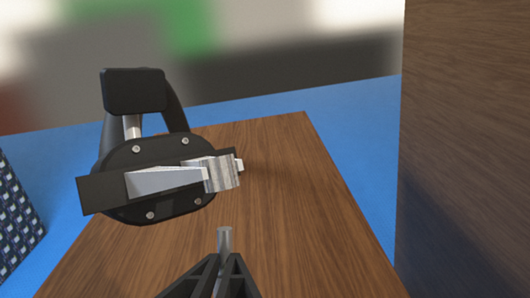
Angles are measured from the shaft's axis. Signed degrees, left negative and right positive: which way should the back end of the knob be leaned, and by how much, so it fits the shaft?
+10°
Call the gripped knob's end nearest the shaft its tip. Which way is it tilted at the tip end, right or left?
right
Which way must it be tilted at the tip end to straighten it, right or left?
left
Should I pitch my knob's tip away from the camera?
Yes.
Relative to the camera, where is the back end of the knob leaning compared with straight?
Away from the camera
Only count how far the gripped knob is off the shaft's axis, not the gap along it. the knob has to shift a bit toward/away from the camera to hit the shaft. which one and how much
away, 4 mm
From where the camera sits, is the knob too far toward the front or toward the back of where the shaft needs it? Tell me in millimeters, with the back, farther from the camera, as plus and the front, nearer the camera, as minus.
-4 mm
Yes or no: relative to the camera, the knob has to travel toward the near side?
No
